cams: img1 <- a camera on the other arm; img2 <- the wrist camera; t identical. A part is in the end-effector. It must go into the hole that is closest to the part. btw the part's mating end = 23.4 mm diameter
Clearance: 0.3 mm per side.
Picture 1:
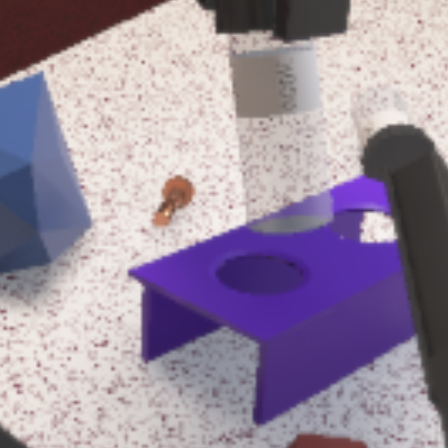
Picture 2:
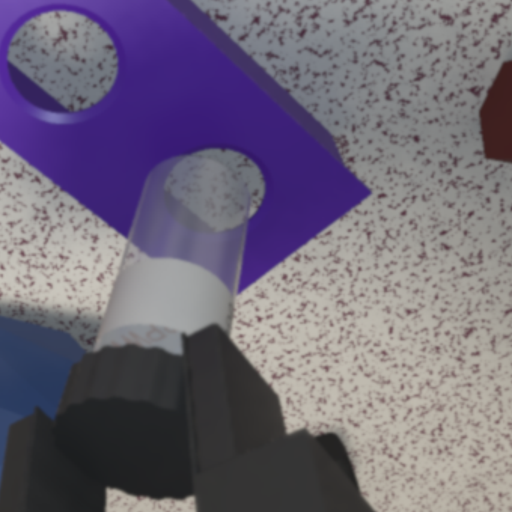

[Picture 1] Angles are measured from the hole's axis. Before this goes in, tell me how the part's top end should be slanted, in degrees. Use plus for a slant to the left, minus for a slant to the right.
-10°
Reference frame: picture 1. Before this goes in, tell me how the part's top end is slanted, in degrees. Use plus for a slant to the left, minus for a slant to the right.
+10°
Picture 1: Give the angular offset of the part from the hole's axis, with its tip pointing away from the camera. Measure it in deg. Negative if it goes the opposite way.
-12
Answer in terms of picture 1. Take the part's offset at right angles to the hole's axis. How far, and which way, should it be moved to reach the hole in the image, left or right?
7.2 mm left
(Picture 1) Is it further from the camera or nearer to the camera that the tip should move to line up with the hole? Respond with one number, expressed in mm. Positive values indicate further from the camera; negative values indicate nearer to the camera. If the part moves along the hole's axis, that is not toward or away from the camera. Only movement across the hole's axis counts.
-5.8
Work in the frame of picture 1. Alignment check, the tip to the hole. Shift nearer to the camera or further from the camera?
nearer
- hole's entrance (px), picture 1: x=260, y=271
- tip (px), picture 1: x=290, y=224
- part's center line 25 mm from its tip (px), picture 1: x=281, y=134
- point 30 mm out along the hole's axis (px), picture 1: x=267, y=169
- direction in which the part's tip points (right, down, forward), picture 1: [0.11, 0.99, 0.05]
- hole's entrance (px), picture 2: x=214, y=195
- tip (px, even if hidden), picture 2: x=197, y=194
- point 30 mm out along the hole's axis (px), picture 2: x=227, y=273
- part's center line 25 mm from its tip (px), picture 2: x=178, y=276
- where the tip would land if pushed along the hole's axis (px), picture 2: x=193, y=167
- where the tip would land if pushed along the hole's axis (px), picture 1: x=287, y=263
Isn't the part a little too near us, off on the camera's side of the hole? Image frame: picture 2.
Yes
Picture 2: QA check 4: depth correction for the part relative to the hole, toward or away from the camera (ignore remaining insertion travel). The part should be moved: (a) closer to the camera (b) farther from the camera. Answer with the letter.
b
